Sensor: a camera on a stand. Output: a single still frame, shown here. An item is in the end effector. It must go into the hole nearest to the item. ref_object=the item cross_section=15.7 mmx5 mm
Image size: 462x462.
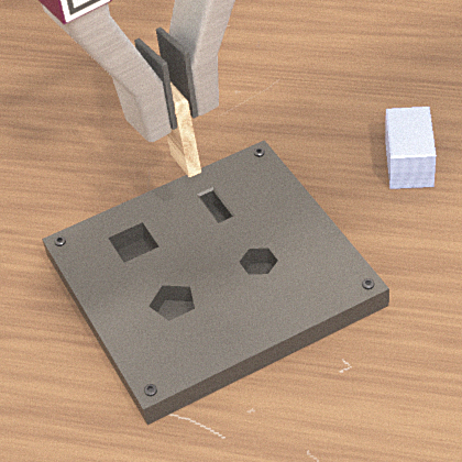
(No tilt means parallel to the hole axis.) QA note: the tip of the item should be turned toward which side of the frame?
Left

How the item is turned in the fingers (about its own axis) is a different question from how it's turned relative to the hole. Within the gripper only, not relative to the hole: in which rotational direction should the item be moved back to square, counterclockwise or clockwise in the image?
Counterclockwise

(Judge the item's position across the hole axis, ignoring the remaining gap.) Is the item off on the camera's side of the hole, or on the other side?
the camera's side

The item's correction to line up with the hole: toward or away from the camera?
Away

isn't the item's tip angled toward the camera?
yes

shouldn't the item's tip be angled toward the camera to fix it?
no

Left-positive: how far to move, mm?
-9 mm

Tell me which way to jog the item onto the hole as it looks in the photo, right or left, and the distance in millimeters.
Right, 9 millimeters

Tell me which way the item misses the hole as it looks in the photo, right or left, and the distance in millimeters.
Left, 9 millimeters
